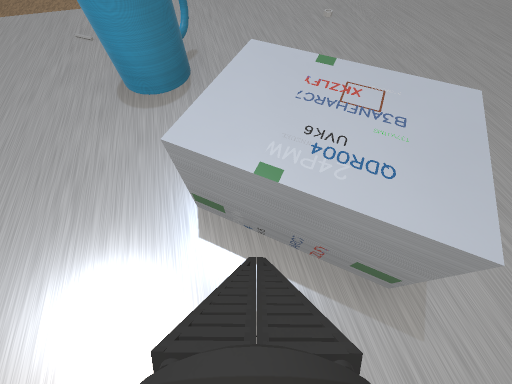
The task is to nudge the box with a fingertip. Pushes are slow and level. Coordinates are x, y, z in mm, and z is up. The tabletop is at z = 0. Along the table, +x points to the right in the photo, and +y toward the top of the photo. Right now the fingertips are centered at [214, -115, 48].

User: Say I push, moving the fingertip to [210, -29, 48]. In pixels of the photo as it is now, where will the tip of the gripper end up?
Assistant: [250, 143]

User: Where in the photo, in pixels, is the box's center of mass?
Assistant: [316, 157]

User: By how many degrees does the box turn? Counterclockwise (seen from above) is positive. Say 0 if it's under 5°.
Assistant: -28

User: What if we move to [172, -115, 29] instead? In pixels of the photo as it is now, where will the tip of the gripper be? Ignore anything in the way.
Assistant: [185, 276]

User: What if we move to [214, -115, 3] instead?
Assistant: [256, 282]

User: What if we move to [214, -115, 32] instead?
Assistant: [256, 276]

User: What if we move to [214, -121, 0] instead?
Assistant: [256, 293]
